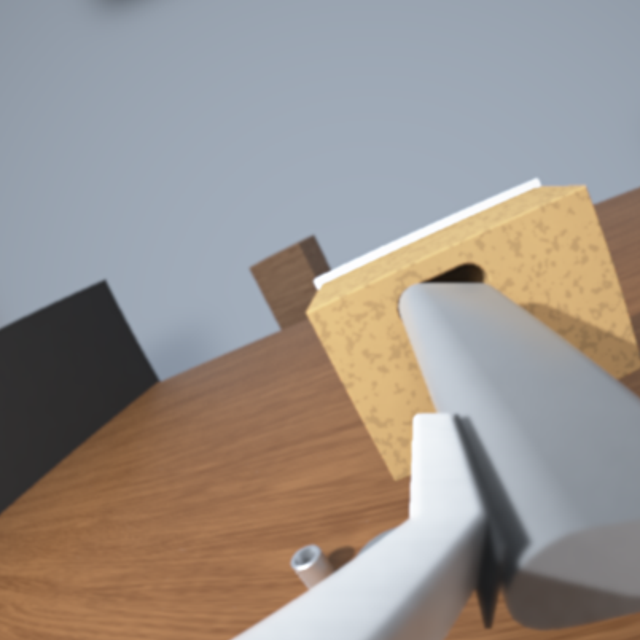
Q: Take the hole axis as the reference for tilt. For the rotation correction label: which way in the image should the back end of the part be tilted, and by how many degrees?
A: Left, 2°
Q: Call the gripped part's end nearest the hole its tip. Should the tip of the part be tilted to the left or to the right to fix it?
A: The tip should be tilted to the right.
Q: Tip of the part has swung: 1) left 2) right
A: 1
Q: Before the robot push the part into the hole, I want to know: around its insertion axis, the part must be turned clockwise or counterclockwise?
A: Counterclockwise
